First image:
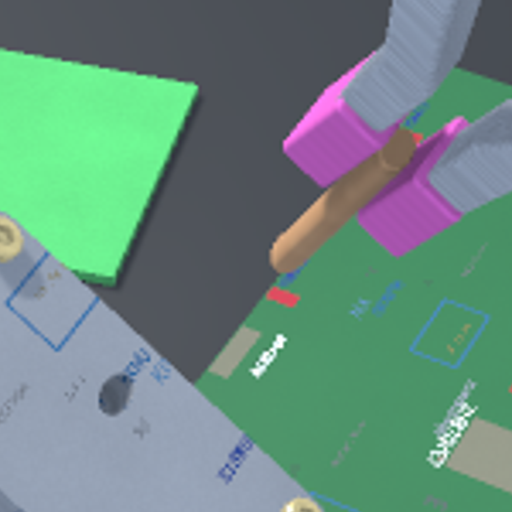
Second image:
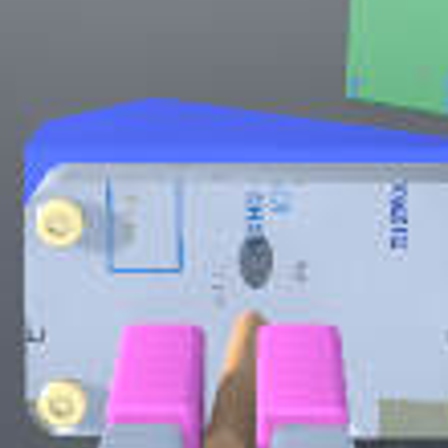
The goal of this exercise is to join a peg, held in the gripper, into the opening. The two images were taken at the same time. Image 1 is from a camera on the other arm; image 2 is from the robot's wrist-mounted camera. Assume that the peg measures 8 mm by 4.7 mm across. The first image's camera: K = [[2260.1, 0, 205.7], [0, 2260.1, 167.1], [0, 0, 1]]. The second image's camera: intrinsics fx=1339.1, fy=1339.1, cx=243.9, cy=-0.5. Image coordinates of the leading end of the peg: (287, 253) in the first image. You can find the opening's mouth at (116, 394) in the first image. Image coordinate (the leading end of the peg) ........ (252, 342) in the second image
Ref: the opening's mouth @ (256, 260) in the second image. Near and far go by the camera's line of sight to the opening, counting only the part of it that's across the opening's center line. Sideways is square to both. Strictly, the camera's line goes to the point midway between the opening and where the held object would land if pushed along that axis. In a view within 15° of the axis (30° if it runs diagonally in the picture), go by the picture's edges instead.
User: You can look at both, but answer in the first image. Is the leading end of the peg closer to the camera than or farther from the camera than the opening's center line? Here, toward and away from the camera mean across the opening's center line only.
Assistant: farther

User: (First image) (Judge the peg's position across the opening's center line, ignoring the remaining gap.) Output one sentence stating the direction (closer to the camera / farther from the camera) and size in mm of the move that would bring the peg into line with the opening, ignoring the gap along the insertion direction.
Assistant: Move it 4 mm closer to the camera.

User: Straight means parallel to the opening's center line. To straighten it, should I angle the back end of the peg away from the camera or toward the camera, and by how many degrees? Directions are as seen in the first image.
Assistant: Away from the camera, 4 degrees

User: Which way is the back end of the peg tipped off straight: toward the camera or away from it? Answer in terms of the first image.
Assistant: The back end is tipped toward the camera.

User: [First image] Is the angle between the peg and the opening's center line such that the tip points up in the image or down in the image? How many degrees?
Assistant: down, 4 degrees

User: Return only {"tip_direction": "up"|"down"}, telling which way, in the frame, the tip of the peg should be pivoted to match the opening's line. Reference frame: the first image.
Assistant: {"tip_direction": "up"}

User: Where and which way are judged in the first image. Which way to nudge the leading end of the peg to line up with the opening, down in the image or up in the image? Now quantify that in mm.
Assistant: down, 1 mm

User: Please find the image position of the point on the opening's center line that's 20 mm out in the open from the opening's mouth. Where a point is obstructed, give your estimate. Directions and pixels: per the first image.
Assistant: (188, 339)

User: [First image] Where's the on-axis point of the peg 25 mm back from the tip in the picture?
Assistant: (381, 163)

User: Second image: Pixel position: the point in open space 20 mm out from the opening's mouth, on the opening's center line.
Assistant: (255, 307)

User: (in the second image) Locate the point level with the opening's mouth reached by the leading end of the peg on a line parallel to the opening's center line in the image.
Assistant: (255, 235)

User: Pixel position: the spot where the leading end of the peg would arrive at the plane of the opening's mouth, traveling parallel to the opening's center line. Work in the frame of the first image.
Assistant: (127, 378)

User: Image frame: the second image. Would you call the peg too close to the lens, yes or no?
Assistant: Yes
